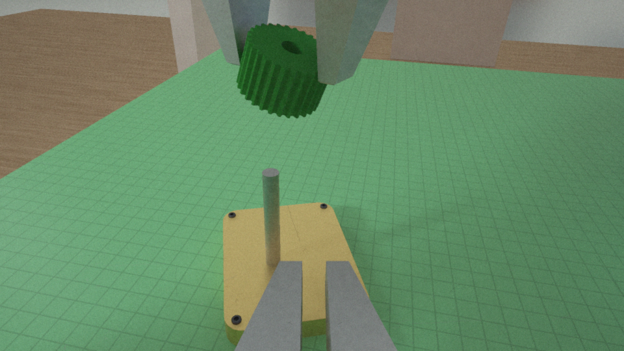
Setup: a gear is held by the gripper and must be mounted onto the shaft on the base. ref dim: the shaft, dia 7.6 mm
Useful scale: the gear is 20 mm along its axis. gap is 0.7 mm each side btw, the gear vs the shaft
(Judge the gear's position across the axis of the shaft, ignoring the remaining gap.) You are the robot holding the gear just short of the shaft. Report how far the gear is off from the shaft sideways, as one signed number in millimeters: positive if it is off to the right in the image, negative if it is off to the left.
+4 mm
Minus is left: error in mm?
4 mm
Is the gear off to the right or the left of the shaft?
It's off to the right.
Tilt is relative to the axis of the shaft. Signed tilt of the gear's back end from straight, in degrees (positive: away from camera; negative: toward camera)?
-14.6°
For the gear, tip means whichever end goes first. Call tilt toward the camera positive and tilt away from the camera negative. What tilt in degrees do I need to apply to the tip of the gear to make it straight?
+14.6°
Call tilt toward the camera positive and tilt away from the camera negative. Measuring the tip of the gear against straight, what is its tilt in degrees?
-14.6°
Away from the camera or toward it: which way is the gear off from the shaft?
away
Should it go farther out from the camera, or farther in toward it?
Farther in toward the camera, 7 mm.
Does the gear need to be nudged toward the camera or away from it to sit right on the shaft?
Toward it
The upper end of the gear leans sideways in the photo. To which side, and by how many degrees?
Right, 16.1°
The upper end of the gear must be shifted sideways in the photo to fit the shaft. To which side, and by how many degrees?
Left, 16.1°
